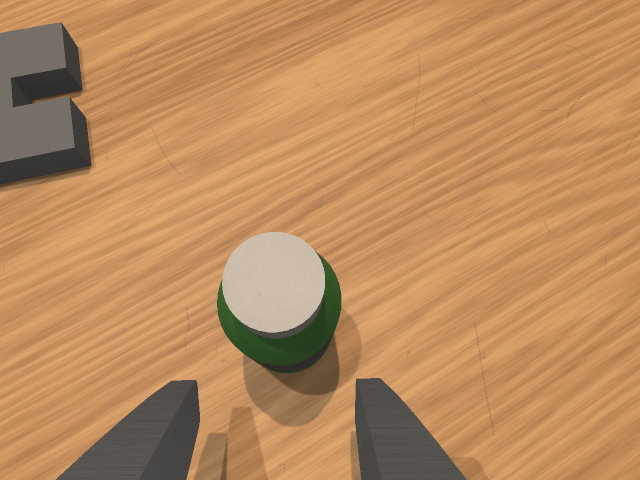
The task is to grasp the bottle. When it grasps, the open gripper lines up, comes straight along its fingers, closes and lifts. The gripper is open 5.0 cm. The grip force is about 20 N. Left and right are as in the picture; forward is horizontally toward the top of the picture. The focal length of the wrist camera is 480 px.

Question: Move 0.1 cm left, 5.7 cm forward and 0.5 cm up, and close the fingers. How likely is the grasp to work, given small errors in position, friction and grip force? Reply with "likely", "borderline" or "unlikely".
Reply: likely

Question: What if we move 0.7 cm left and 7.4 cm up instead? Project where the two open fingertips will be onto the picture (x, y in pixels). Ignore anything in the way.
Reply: [61, 402] and [352, 398]

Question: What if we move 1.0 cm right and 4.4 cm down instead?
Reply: [248, 399] and [370, 398]

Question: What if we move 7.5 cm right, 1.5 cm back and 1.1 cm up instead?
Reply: [446, 455] and [615, 452]
